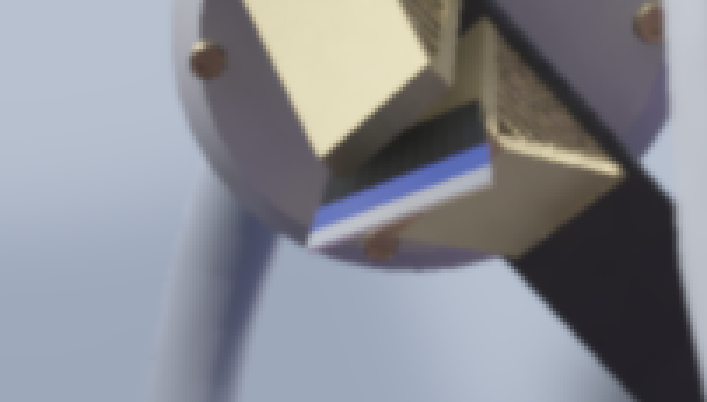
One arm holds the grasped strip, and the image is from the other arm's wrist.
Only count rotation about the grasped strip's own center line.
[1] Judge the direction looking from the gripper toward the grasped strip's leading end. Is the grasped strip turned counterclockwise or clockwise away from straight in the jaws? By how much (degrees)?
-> Counterclockwise, 20 degrees

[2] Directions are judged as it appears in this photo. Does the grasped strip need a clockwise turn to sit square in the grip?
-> No
